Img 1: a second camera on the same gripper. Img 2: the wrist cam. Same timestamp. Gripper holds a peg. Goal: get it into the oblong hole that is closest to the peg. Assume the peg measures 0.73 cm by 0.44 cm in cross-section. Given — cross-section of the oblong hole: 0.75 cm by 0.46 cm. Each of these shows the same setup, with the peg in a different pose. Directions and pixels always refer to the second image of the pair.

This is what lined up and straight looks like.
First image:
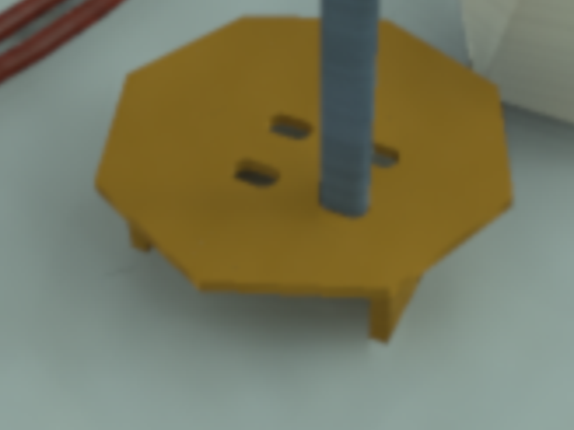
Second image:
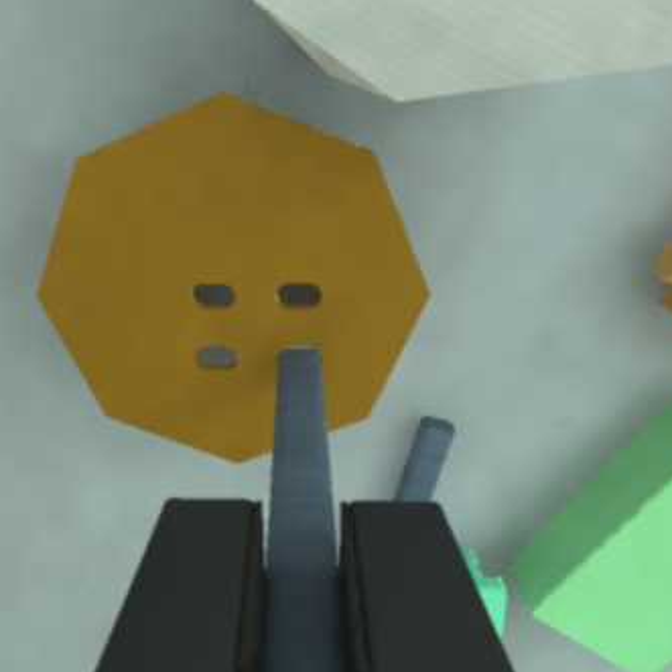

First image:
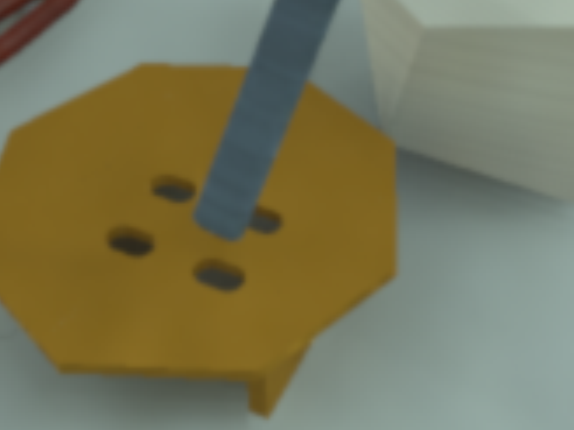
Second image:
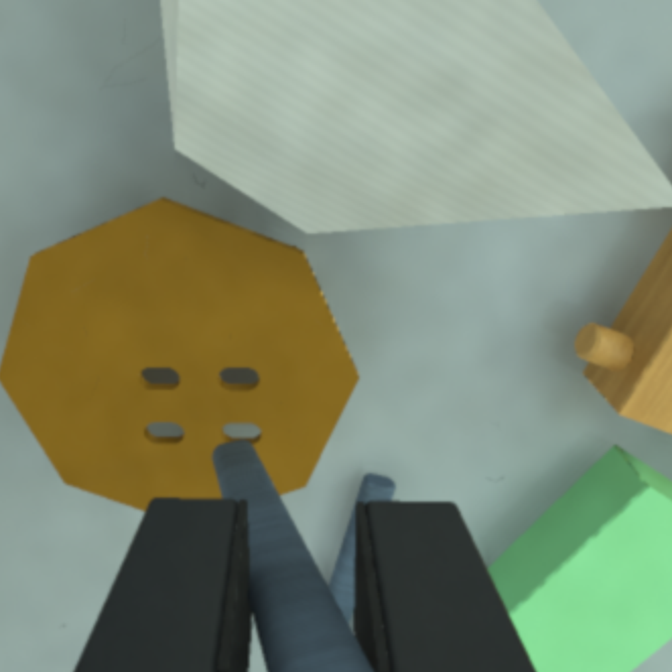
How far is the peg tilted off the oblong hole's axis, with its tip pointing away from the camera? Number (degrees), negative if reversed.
24
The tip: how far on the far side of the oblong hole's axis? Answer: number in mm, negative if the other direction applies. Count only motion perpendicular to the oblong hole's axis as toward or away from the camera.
-1.4
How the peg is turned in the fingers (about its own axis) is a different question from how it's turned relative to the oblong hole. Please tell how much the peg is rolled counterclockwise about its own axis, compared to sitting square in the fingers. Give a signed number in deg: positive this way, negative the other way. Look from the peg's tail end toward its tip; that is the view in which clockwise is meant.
8
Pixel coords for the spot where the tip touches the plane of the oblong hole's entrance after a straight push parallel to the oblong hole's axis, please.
(237, 426)
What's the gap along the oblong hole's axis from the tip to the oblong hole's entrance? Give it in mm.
7.6 mm

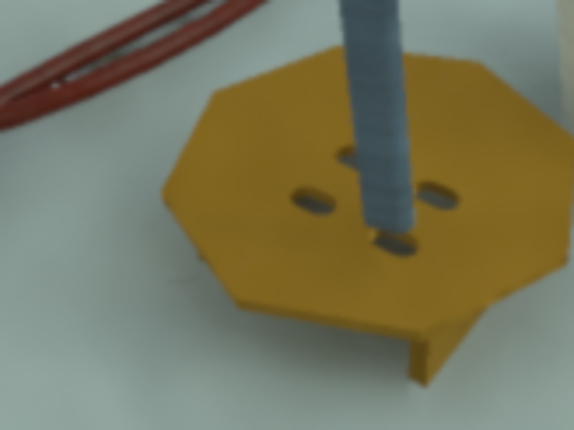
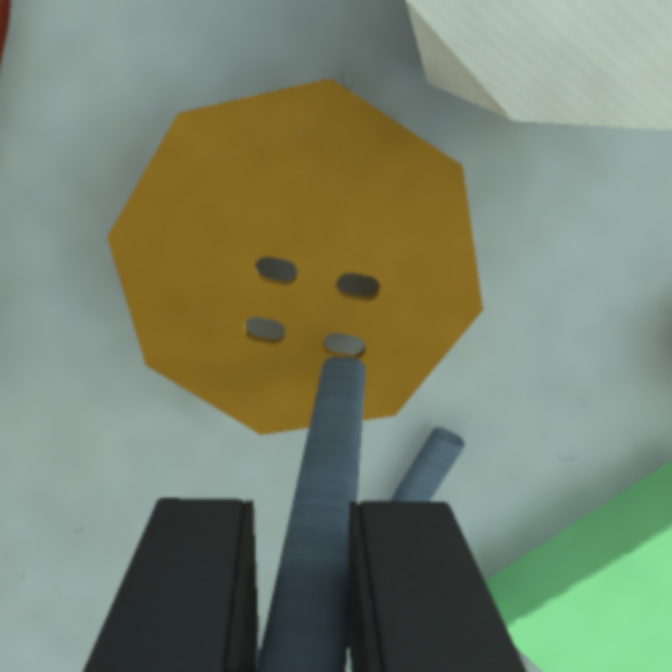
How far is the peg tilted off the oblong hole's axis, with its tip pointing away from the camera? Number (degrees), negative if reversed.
2
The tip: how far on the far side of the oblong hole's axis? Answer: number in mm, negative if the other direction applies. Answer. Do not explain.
1.5
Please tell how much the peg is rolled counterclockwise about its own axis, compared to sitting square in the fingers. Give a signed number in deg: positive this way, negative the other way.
0
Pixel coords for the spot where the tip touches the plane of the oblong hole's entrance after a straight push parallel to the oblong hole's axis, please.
(342, 354)
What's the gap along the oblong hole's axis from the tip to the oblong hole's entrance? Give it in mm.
4.9 mm

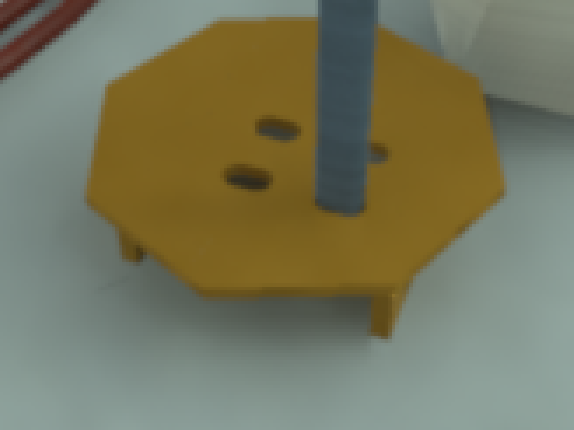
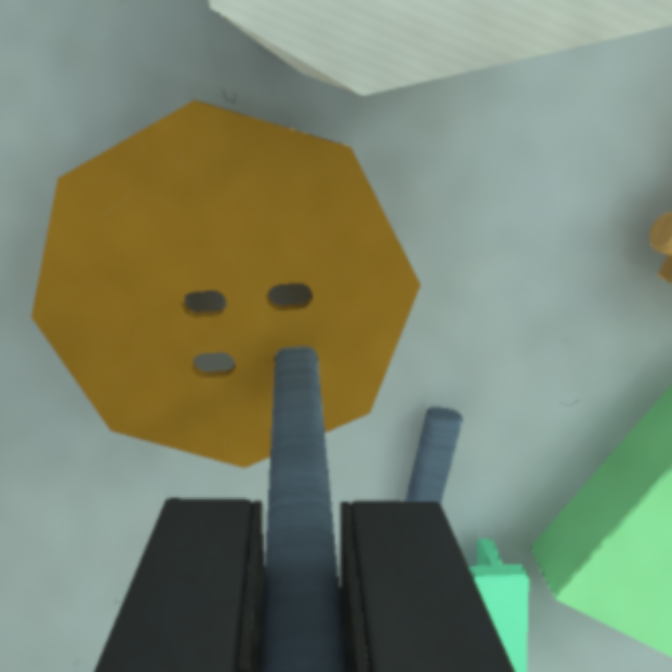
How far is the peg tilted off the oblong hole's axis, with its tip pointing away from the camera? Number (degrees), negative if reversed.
0
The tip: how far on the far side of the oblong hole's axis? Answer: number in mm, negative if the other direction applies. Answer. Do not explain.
0.0
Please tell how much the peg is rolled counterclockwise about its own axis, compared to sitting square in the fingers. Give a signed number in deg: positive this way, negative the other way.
5
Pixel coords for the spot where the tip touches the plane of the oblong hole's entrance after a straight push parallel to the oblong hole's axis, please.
(296, 359)
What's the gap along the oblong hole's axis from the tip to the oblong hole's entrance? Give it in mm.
0.2 mm
